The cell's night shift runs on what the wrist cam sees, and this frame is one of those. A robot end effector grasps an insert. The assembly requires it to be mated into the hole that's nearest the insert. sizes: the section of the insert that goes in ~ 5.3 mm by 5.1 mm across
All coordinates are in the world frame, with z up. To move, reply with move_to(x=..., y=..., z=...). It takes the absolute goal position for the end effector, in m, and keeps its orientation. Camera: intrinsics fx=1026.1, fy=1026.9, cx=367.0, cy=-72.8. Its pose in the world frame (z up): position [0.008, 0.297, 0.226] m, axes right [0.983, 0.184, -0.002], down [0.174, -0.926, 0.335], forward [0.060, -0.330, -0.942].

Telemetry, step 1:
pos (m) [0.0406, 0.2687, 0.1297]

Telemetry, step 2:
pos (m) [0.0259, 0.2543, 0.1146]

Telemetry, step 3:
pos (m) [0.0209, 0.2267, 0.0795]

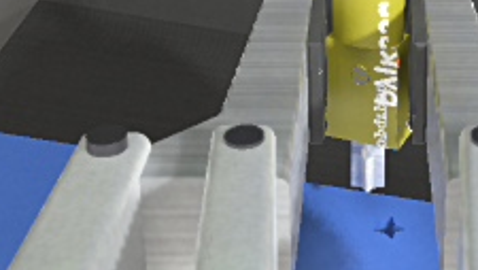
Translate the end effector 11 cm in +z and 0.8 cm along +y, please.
move_to(x=0.0209, y=0.2347, z=0.1895)

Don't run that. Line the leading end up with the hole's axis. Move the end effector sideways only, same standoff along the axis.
move_to(x=0.0253, y=0.2267, z=0.0804)
